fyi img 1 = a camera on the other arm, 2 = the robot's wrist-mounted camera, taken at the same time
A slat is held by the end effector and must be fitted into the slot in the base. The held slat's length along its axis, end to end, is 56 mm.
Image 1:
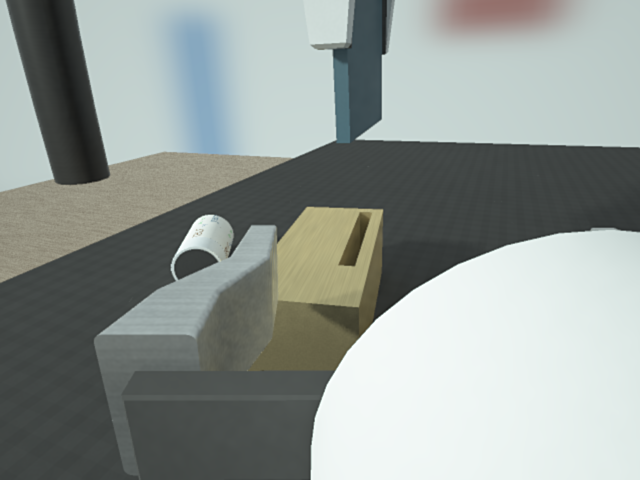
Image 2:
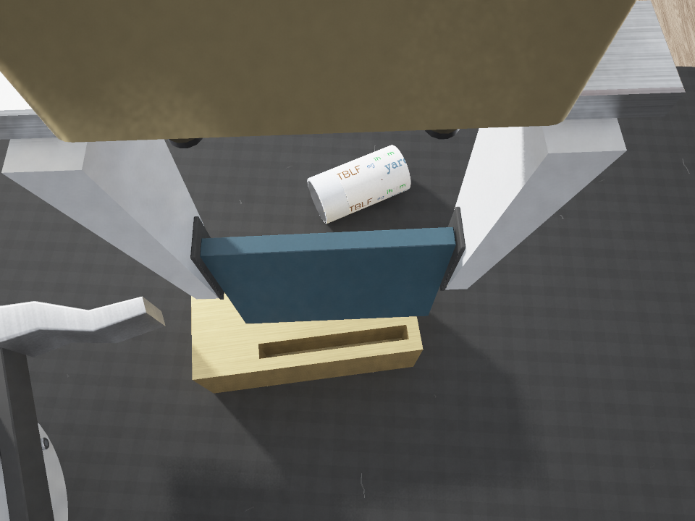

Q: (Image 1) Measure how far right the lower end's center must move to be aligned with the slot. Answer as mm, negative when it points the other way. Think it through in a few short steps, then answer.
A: Lower end at [362, 129], slot at [357, 234]
Gap along the axis ≈ 45.4 mm
Pushed straight in, it lands at [362, 233]
Its miss has a component of 4.5 px right
Scale that way ≈ 2.24 px/mm
Offset = 4.5 / 2.24 = 2.0 mm
Answer: -2.0

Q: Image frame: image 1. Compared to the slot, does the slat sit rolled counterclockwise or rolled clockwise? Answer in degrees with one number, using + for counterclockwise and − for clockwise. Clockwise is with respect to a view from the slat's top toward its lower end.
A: -5

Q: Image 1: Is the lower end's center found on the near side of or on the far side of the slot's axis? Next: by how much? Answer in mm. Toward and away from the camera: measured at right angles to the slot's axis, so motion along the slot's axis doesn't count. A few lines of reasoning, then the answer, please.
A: Image 1: lower end at [362, 129], slot at [357, 234]
Image 2: lower end at [336, 313], slot at [333, 341]
Let g be the gap along the axis, d the offset away from image 1's camera, and s the offset to the right in image 1
s ≈ 2.0 mm
In image 1 it looks 42.9 mm out along the axis: 0.93 g + 0.37 d = 42.9
In image 2 it looks 2.2 mm across the axis (right is positive): 0.99 d + 0.13 s = 2.2
Solving: g = 45.3 mm, d = 2.0 mm
Answer: 2.0 mm to the far side

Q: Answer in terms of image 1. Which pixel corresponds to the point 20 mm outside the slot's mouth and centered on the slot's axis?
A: [357, 191]

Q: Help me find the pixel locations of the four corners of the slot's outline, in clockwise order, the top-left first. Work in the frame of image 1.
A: [359, 211], [372, 212], [355, 266], [337, 265]

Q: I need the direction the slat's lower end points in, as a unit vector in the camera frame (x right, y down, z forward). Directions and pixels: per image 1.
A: [0.06, 0.92, 0.39]

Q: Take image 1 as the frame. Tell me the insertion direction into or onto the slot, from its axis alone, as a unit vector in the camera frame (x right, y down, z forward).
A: [0.04, 0.92, 0.38]

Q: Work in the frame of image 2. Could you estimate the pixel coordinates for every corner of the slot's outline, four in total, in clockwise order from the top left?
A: [258, 343], [406, 324], [409, 339], [259, 358]

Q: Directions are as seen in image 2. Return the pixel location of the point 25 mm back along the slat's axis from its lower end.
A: [333, 287]

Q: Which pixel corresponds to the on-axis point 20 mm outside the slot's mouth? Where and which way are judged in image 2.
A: [332, 329]

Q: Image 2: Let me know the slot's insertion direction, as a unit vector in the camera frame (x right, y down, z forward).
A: [0.00, 0.39, 0.92]

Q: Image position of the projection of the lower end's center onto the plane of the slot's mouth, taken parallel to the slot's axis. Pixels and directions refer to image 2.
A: [339, 344]

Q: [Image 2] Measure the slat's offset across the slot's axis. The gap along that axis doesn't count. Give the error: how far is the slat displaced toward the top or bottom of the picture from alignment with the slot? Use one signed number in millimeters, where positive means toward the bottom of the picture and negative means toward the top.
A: +1.4 mm

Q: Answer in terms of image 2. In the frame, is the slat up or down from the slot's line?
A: It's down from the line in the frame.
